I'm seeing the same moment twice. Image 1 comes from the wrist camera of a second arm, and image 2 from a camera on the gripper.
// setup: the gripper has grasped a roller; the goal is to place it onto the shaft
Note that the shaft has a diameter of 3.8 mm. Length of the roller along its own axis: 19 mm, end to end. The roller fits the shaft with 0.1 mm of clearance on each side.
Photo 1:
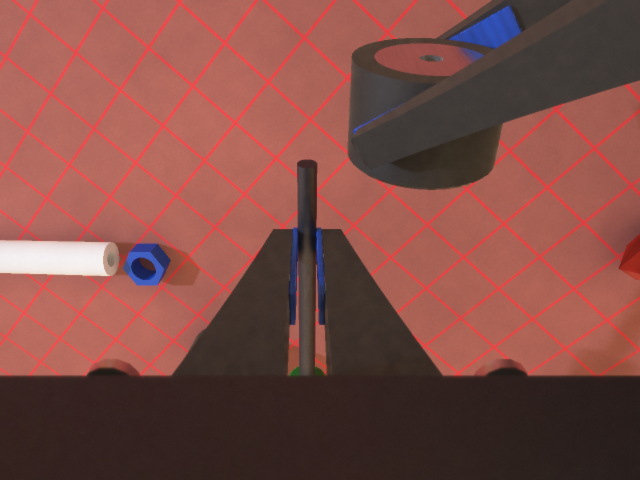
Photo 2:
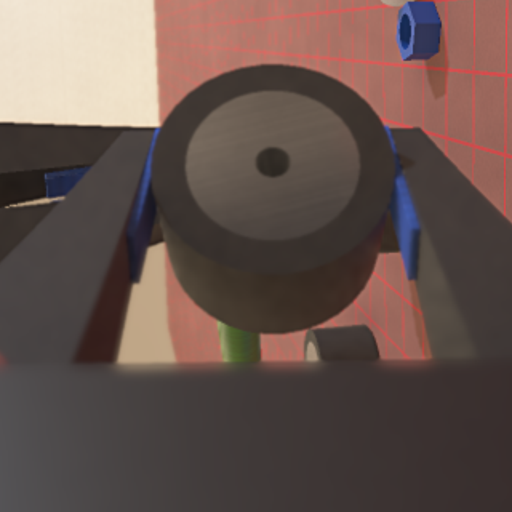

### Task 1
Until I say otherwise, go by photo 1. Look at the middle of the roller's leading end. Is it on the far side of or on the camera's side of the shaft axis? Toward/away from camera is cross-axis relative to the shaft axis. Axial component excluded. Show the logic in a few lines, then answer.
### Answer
Photo 1: leading end at (419, 157), shaft at (307, 163)
Photo 2: leading end at (273, 235), shaft at (216, 110)
Let g be the gap along the axis, d the offset away from photo 1's camera, and s the offset to the right in photo 1
s ≈ 21.2 mm
In photo 1 it looks 1.2 mm out along the axis: 0.9 g + 0.43 d - 0.05 s = 1.2
In photo 2 it looks 5.7 mm across the axis (right is positive): 1.0 d + 0.05 s = 5.7
Solving: g = 0.3 mm, d = 4.6 mm
Answer: far side

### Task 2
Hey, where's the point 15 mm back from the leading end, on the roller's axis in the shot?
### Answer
(428, 80)

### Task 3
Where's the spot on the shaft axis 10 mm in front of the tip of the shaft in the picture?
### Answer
(307, 113)

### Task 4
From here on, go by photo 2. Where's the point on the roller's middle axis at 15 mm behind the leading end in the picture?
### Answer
(272, 179)

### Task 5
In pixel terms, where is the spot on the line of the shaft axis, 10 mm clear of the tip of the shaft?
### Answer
(211, 67)

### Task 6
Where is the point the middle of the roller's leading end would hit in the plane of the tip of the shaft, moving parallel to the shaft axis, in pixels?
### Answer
(273, 236)

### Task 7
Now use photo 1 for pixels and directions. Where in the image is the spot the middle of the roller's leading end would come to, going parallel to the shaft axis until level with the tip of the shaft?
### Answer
(419, 158)
